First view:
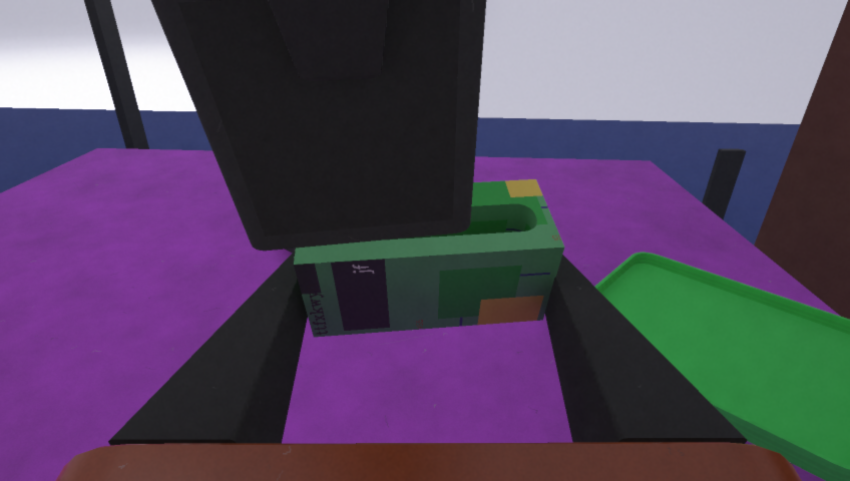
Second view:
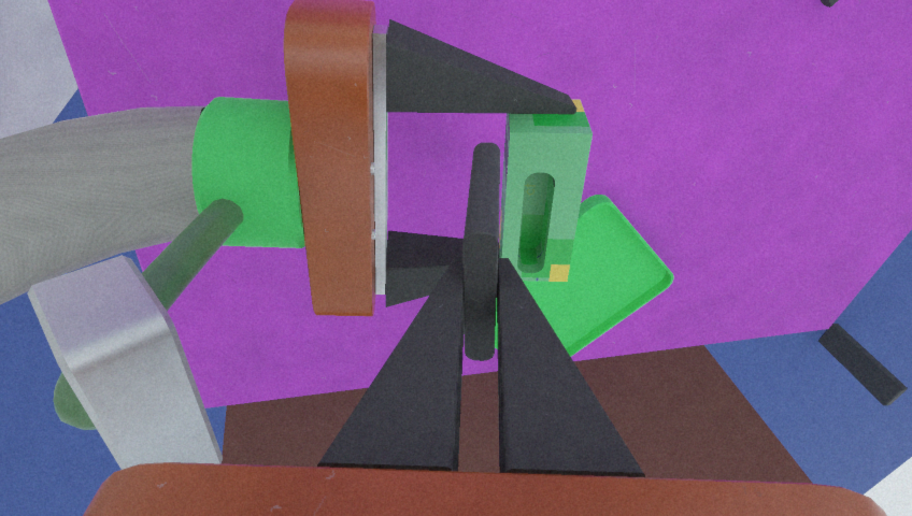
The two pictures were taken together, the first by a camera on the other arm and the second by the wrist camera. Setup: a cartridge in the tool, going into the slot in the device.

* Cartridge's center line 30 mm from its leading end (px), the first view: (344, 118)
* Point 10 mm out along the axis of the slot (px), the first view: (449, 196)
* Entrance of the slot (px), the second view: (534, 226)
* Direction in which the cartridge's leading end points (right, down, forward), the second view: [0.08, -0.61, 0.79]
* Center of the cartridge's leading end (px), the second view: (485, 203)
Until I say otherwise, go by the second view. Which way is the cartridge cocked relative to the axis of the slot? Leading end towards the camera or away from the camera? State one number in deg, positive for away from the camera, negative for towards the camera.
2
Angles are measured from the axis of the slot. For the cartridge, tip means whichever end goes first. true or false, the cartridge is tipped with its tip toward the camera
false
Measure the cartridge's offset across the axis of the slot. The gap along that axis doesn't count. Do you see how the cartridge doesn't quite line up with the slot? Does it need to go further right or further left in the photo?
It needs to go further right.
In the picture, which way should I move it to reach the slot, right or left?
right
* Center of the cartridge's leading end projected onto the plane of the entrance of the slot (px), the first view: (368, 283)
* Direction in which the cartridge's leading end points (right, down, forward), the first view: [0.02, 0.68, 0.73]
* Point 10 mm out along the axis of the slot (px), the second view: (536, 239)
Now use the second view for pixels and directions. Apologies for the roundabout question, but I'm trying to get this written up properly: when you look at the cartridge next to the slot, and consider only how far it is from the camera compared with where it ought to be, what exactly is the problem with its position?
It's too close to the camera
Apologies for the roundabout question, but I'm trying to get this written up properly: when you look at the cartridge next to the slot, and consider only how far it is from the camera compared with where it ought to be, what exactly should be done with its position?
Move it farther from the camera
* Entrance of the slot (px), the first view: (447, 221)
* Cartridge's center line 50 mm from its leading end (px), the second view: (481, 283)
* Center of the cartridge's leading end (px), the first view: (362, 228)
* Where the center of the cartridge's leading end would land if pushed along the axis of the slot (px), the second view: (485, 178)
